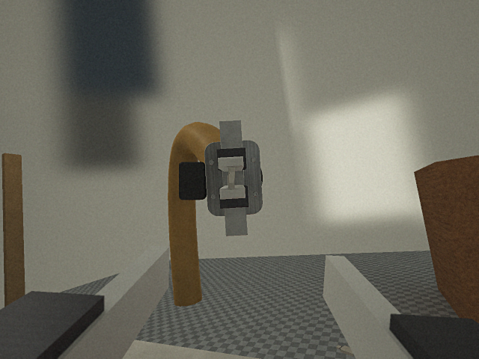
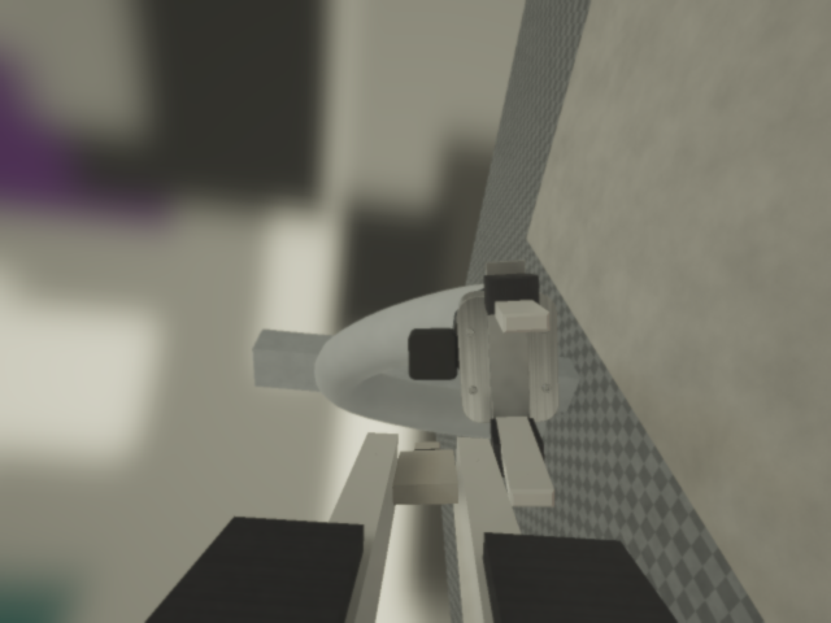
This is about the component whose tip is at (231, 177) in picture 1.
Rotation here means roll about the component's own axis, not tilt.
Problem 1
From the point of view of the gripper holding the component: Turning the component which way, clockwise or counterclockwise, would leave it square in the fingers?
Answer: clockwise
